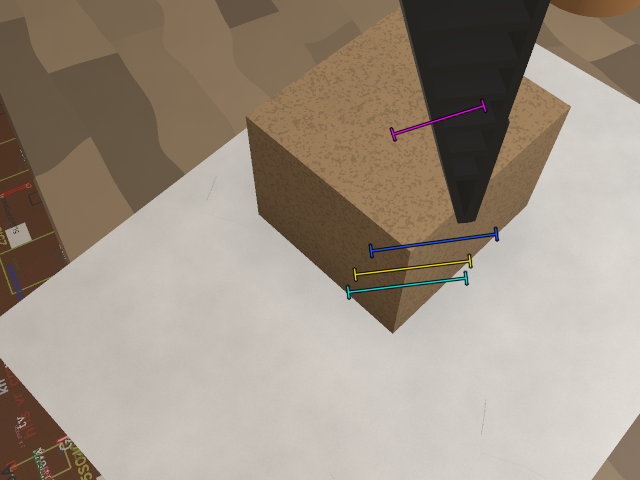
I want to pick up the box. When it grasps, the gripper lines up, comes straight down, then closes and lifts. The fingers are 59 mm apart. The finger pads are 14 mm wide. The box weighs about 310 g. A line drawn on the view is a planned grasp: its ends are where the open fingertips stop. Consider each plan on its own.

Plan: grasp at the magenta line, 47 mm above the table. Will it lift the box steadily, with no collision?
No

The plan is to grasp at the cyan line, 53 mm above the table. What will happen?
It slips out as the fingers close.
